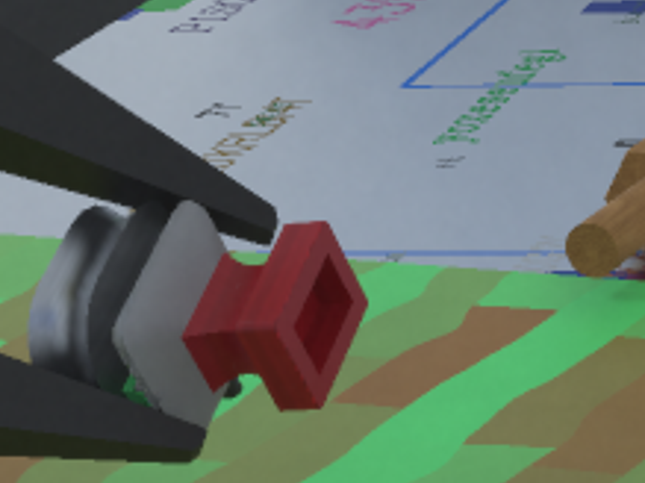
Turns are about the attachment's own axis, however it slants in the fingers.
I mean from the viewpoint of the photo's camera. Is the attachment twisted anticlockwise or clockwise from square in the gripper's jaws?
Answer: clockwise

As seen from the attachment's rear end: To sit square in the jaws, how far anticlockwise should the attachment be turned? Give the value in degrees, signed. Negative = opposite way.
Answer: -16.1

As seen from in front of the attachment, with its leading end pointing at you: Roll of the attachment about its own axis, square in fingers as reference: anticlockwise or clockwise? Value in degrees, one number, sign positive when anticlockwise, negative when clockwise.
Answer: -16.1
